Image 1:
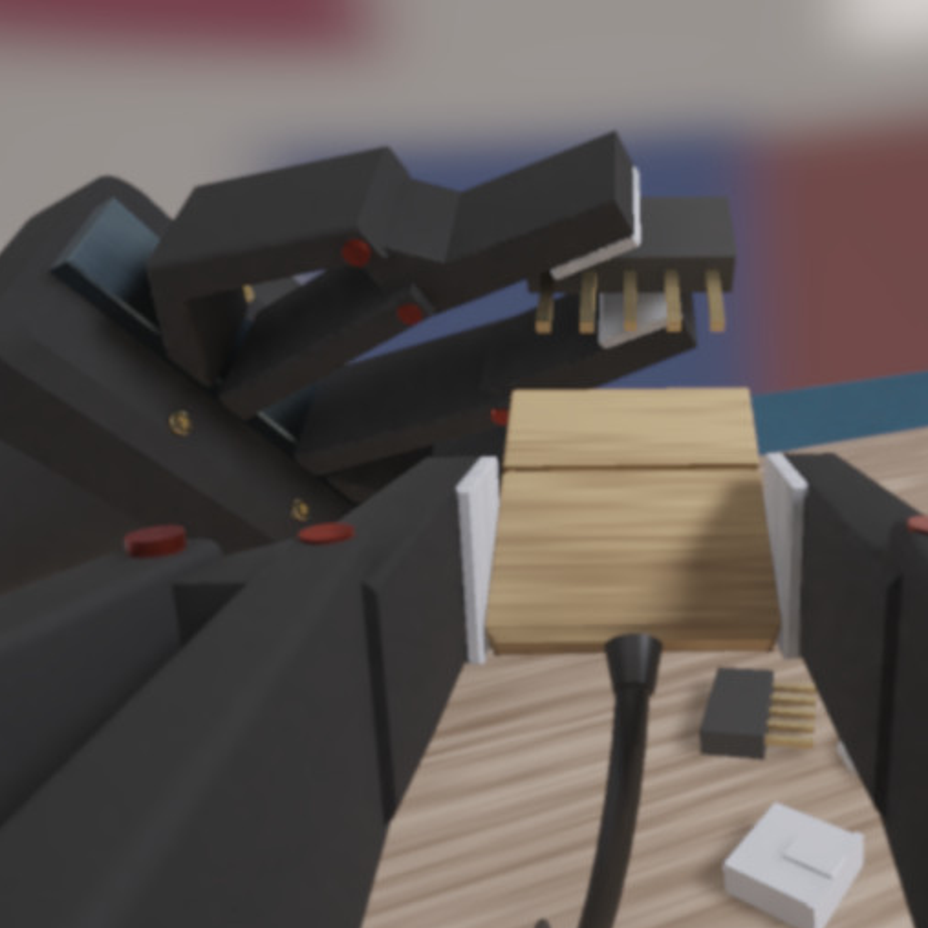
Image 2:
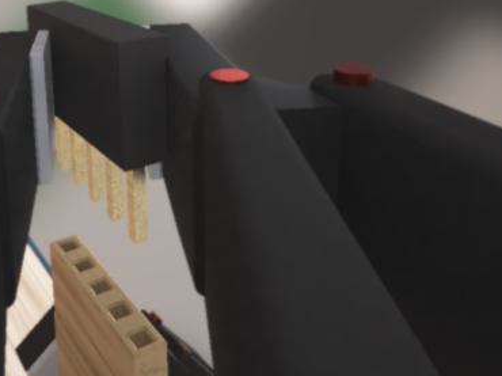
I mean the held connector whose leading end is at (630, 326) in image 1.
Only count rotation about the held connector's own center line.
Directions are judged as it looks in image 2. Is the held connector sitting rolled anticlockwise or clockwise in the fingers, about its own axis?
Anticlockwise
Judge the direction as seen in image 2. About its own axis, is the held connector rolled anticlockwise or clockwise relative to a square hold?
Anticlockwise
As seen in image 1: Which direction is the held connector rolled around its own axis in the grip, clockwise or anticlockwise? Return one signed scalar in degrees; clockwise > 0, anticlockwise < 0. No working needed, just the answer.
25
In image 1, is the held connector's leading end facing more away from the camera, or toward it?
Toward
